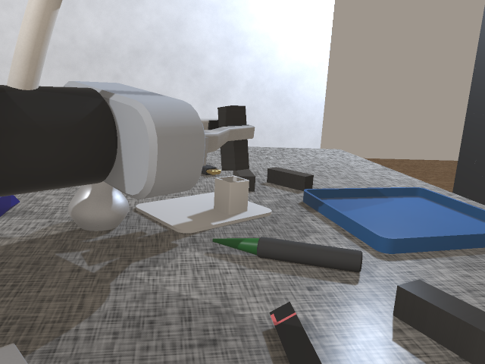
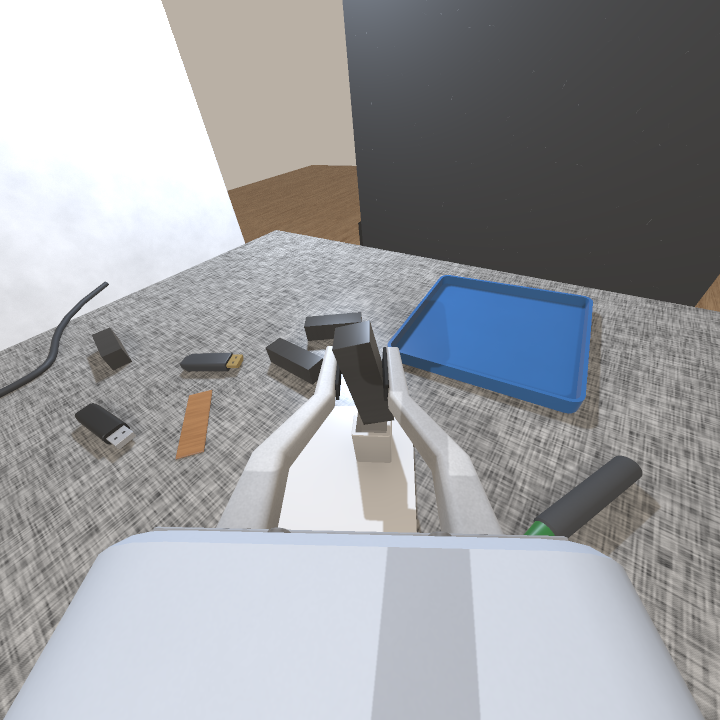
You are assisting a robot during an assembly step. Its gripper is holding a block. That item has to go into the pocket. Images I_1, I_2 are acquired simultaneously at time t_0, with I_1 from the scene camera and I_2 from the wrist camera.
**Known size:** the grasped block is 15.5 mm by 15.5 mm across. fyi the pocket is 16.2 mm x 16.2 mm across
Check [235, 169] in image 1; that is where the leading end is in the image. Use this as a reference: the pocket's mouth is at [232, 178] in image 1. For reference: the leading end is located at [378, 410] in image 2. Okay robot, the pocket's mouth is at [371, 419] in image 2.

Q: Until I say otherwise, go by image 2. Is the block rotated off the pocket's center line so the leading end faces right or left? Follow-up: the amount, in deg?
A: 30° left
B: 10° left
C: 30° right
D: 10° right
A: D

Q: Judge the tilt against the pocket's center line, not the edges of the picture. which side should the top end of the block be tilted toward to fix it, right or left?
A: right

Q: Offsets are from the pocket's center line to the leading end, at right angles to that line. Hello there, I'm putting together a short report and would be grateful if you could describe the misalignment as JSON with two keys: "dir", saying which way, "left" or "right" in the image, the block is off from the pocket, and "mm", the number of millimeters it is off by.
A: {"dir": "right", "mm": 4}

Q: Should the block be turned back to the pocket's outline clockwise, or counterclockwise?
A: clockwise

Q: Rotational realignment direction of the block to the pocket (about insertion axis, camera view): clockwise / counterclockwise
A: clockwise
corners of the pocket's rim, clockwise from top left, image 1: [217, 178], [233, 176], [246, 179], [230, 182]
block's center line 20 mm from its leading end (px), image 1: [233, 144]
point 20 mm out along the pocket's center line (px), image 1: [233, 154]
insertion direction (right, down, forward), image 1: [-0.06, 0.97, 0.22]
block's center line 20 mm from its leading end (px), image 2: [369, 384]
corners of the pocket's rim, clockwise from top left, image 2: [358, 408], [387, 408], [386, 433], [355, 432]
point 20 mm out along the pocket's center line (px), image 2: [369, 394]
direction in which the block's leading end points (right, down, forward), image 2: [0.26, 0.72, 0.64]
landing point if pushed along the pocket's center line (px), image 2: [379, 420]
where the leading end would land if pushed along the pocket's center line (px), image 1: [235, 180]

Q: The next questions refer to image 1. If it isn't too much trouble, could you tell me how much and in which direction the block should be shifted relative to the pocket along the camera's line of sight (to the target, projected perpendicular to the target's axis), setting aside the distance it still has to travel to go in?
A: 3 mm away from the camera

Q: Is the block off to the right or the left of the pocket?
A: It's off to the right.

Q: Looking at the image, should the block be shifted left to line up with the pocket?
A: Yes
